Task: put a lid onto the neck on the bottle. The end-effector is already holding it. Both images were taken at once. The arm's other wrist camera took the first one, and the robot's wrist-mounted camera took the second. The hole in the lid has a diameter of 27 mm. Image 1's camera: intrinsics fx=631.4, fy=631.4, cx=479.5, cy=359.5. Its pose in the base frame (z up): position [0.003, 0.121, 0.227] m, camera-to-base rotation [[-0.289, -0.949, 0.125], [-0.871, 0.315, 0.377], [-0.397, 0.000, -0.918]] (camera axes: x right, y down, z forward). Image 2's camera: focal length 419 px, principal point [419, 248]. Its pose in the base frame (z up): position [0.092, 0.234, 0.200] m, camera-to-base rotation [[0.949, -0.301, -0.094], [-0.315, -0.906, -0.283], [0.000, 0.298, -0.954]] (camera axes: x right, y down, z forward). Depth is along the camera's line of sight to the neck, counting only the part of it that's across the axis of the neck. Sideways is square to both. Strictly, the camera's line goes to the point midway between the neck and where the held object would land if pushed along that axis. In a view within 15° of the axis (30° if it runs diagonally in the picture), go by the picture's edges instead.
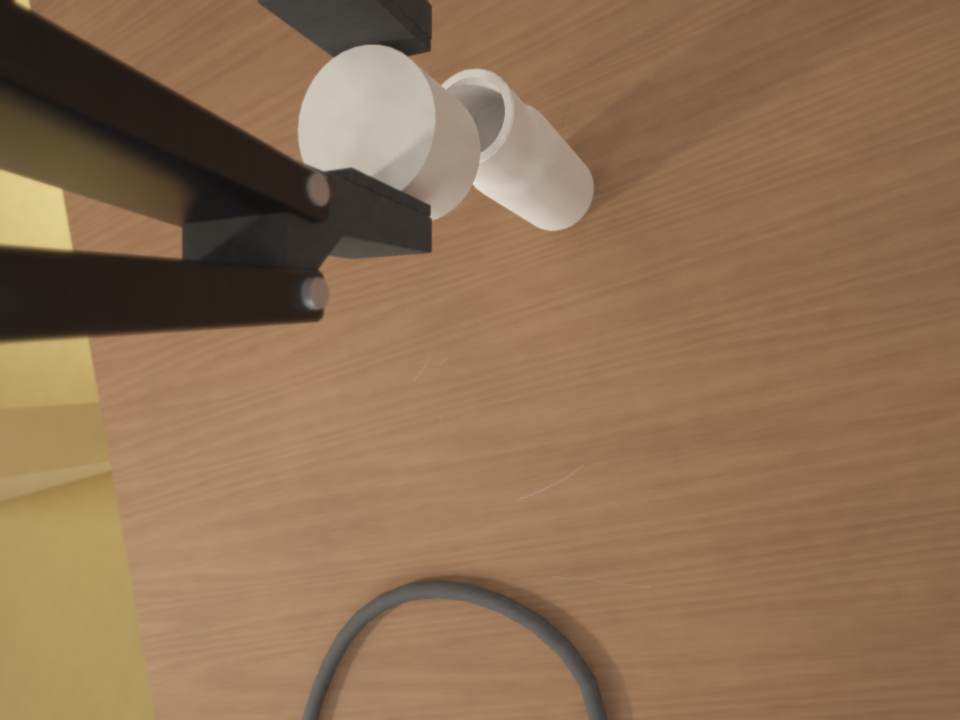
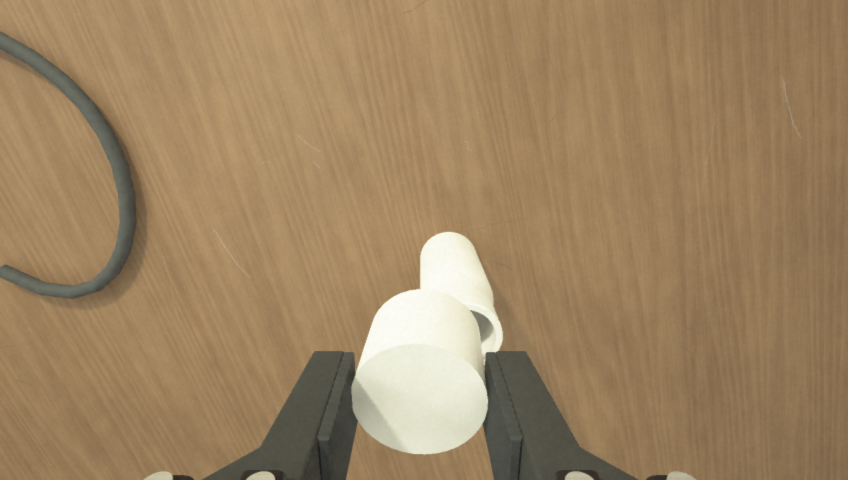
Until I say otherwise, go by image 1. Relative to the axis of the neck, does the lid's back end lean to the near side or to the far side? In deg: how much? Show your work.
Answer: Leading end at [419, 156]
20 mm back along its center line: [379, 134]
If it were straight, that would be at [374, 128]
The difference has a component of 7.3 px to the near side
At about 3.93 px/mm, that's 7.3 / 3.93 = 1.9 mm
Its back end leans asin(1.9 / 20) = 5° that way, so its leading end points to the far side
=> 5° to the near side
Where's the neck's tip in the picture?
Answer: [467, 117]
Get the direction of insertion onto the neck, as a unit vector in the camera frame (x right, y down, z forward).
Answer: [0.40, 0.00, 0.92]
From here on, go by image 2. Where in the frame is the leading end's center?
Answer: [425, 337]
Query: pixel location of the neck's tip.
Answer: [464, 338]
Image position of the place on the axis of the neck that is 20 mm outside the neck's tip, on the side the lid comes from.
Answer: [471, 374]
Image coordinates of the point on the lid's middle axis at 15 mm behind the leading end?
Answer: [421, 370]
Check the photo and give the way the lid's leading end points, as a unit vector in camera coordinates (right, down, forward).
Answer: [0.07, -0.36, 0.93]
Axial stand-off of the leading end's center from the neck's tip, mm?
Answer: 12.4 mm
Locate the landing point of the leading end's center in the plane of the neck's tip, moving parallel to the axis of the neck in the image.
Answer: [424, 318]
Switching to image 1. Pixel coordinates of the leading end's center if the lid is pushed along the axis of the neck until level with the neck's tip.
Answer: [442, 170]
